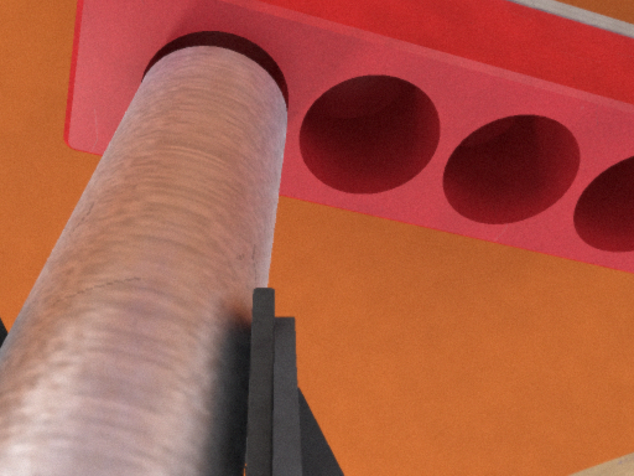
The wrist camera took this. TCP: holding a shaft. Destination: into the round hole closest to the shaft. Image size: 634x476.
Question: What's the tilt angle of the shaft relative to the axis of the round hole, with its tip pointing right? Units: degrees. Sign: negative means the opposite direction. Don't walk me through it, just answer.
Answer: 5
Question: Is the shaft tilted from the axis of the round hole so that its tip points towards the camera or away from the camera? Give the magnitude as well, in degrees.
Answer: Towards, 1°
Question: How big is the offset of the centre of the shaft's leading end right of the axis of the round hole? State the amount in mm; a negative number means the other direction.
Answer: 0
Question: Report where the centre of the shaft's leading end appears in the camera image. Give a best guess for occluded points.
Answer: [213, 111]
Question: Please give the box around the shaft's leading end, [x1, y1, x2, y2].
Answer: [147, 50, 279, 165]
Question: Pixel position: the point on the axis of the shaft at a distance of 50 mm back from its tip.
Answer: [154, 301]
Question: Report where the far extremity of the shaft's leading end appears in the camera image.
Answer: [206, 164]
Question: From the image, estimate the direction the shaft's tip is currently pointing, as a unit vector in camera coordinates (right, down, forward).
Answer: [0.07, -0.59, 0.80]
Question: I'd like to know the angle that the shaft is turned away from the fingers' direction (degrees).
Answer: 7°
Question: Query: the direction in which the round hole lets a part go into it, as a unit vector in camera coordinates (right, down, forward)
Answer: [-0.02, -0.60, 0.80]
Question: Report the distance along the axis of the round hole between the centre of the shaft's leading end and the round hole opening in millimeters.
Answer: 4 mm
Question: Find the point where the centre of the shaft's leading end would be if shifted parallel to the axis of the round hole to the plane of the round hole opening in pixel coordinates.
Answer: [215, 100]
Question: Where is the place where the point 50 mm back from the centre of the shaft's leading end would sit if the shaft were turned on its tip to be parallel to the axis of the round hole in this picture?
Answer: [187, 301]
